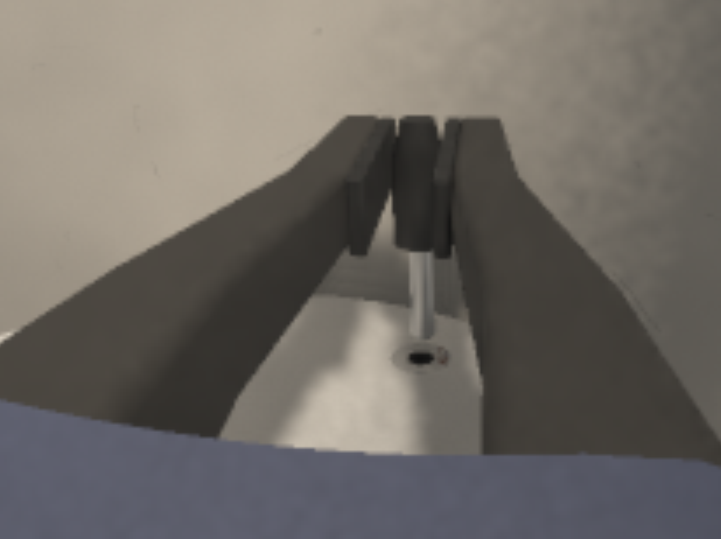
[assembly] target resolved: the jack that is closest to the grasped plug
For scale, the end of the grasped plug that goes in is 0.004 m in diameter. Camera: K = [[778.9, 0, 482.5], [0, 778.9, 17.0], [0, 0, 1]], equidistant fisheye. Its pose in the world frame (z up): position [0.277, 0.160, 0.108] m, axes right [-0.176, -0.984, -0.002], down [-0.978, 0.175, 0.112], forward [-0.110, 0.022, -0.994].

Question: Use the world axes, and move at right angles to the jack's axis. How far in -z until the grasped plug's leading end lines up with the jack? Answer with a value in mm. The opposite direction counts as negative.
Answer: -4.0
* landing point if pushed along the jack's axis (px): [424, 346]

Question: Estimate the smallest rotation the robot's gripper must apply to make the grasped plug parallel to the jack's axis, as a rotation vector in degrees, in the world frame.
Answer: [0, 0, 0]
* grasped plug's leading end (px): [423, 336]

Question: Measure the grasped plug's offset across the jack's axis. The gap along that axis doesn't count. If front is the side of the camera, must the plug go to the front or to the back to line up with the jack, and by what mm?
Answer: To the front, 4.0 mm.

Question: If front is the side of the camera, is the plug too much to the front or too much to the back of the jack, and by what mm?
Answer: Too much to the back, 4.0 mm.
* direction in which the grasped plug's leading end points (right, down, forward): [0.00, 0.99, 0.11]
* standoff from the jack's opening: 2.0 mm

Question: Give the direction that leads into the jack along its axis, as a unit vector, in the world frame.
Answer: [-0.99, 0.17, 0.00]
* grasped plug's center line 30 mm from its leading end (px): [418, 172]

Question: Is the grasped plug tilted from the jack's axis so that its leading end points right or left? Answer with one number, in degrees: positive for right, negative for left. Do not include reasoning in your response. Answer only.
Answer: 0

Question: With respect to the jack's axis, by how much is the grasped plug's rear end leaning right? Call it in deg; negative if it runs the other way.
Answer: 0
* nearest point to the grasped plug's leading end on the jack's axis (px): [420, 348]
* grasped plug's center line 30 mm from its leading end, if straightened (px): [418, 172]

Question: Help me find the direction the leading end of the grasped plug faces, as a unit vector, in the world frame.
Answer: [-0.99, 0.17, 0.00]
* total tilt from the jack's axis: 0°
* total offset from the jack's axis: 4.0 mm
